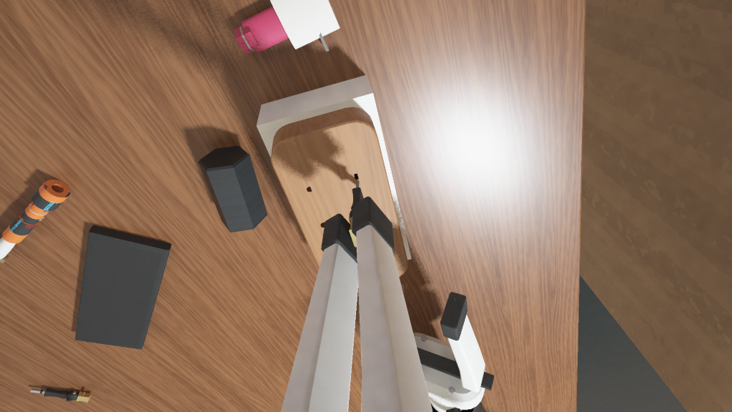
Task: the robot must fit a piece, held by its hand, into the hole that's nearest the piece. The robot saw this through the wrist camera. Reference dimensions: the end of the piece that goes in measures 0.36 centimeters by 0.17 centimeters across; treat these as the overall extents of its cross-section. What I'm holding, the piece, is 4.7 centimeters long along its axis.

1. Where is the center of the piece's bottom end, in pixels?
(358, 183)

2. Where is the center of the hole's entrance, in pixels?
(356, 176)

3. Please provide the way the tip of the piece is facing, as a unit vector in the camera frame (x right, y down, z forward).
[0.00, -0.57, 0.82]

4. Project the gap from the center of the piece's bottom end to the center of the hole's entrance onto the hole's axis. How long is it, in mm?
0 mm

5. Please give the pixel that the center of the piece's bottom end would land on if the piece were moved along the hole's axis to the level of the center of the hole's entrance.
(358, 183)

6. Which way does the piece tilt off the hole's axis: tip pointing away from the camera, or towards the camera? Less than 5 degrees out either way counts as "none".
none

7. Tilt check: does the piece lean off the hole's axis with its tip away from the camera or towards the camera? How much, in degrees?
away, 3 degrees

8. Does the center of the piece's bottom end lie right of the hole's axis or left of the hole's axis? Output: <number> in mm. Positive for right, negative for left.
0

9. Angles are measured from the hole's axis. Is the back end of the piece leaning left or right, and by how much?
Left, 7°

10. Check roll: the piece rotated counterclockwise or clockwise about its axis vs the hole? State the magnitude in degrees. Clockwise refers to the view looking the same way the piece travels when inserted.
Hard to tell from this view: probably between 12 degrees clockwise and 30 degrees counterclockwise. I'd look again from closer, or from another side.

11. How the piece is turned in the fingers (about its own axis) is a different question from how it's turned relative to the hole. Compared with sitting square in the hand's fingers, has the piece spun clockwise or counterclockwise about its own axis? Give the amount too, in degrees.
Hard to tell from this view: probably between 43 degrees clockwise and 1 degree clockwise. I'd look again from closer, or from another side.

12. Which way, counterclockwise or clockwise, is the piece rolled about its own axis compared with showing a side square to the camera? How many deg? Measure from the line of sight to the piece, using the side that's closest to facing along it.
Hard to tell from this view: probably between 1 degree counterclockwise and 43 degrees counterclockwise. I'd look again from closer, or from another side.

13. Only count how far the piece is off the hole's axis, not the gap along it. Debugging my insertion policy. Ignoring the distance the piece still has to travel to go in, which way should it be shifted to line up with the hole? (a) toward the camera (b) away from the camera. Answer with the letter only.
a

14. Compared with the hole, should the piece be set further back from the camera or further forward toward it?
Further forward
